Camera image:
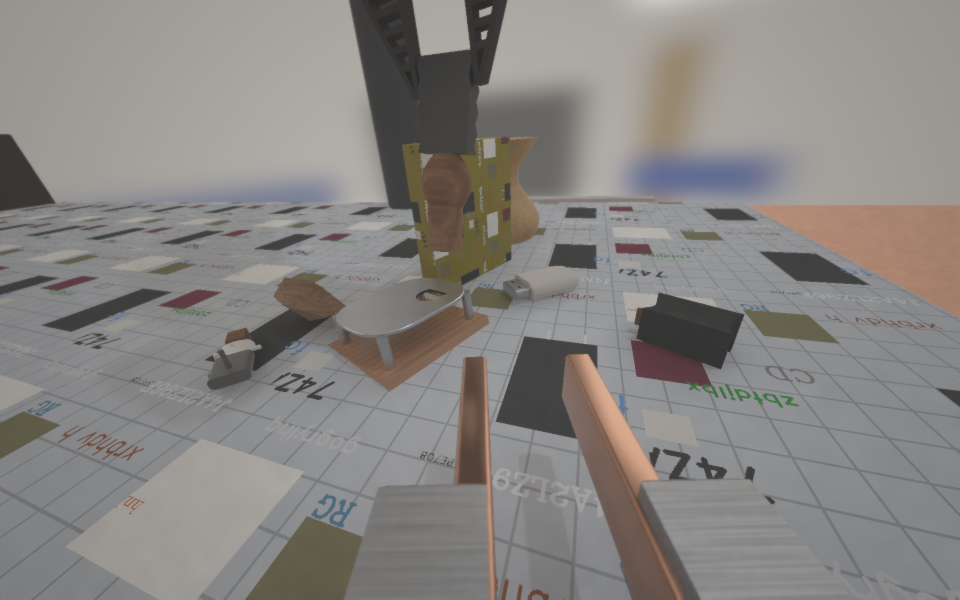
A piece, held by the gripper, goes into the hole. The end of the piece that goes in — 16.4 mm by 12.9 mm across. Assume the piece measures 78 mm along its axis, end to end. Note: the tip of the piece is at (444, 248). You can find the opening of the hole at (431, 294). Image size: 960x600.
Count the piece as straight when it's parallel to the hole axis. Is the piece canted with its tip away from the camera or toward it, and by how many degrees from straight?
Tip toward the camera, 3°

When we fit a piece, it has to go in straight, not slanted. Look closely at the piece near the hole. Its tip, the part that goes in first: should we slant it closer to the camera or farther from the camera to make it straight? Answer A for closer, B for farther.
B

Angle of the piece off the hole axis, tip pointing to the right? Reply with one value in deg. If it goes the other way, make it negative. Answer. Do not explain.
-11

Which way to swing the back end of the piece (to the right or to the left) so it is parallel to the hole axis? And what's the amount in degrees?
11° left

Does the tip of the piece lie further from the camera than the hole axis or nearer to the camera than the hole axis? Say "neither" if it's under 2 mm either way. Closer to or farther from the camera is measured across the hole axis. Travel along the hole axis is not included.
Nearer

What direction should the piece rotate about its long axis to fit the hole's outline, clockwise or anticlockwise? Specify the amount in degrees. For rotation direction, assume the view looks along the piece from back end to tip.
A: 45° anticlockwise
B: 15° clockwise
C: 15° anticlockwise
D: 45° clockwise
B

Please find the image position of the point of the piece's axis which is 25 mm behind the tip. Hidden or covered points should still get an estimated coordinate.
(445, 194)

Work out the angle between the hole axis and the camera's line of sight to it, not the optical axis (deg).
68

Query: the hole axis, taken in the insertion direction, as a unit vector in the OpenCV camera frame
[0.12, 0.90, 0.41]

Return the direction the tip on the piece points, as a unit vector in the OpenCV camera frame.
[-0.06, 0.94, 0.33]

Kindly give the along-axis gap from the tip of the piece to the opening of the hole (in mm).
25

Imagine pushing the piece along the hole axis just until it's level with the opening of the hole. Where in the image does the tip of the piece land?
(452, 295)

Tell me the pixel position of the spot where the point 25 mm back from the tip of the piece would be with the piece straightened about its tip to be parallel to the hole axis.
(435, 195)
